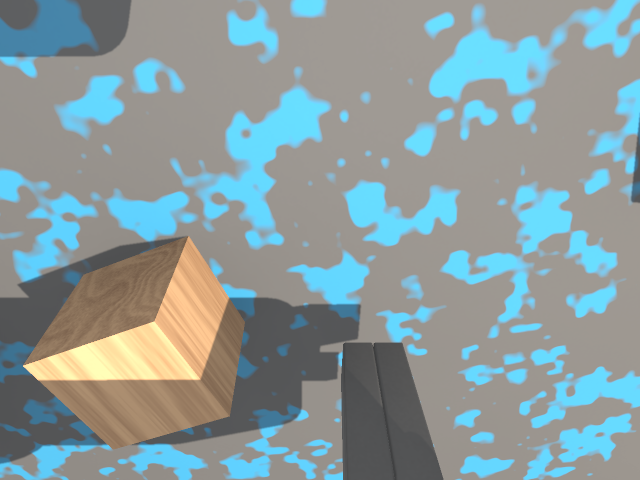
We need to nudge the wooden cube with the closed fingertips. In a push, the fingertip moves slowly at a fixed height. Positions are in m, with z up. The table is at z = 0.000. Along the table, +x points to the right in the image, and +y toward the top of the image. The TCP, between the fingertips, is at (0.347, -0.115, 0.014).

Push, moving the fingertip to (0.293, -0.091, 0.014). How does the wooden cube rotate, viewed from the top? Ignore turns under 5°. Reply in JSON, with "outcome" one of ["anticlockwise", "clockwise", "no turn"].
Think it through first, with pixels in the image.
The push goes from (371, 361) to (96, 278).
In the image, it goes mostly left.
The center of mass is at (151, 340).
The push's line passes above the center of mass.
Pushing left, above the center of mass, turns it counterclockwise.
Answer: {"outcome": "anticlockwise"}

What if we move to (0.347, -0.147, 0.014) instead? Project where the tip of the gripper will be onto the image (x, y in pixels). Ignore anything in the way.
(363, 448)

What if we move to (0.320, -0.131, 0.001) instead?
(260, 365)
